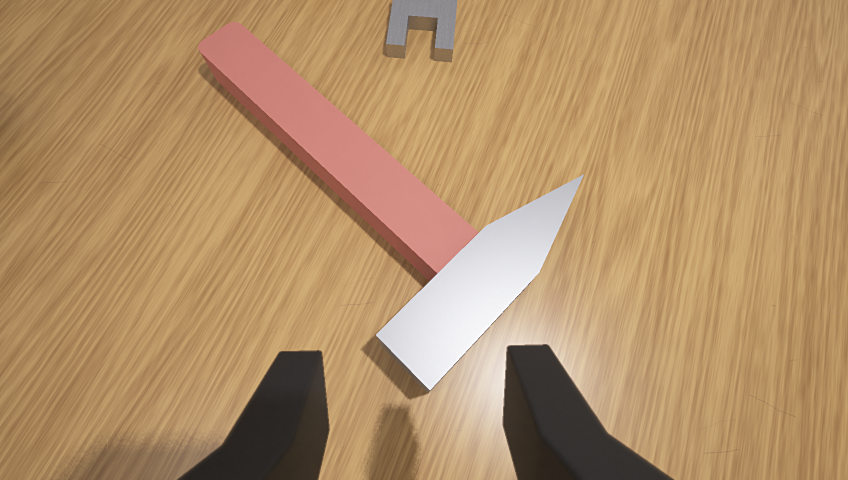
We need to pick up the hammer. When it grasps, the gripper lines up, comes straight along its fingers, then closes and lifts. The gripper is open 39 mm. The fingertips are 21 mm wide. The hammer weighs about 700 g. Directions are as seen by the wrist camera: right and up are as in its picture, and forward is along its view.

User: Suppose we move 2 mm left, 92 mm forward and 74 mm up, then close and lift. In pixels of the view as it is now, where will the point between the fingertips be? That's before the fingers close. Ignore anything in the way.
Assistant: (414, 141)

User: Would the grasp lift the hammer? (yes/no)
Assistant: no
